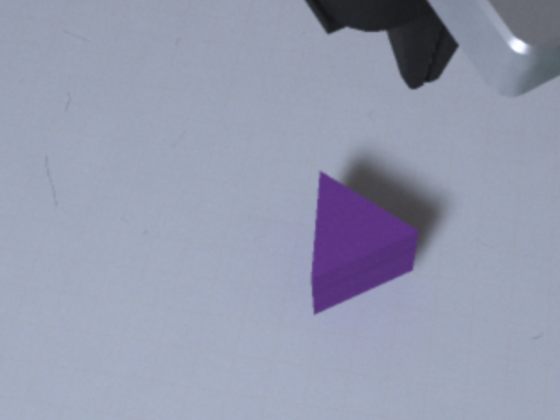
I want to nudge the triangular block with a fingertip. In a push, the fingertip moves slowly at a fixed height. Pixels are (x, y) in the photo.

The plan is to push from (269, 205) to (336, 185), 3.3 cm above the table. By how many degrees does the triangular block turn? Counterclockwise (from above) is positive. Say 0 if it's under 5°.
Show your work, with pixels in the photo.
In the photo, it goes mostly right.
The center of mass is at (349, 246). Projected to the push's height, it's at (349, 236).
The push's line passes above the center of mass.
Pushing right, above the center of mass, turns it clockwise.
Answer: -31
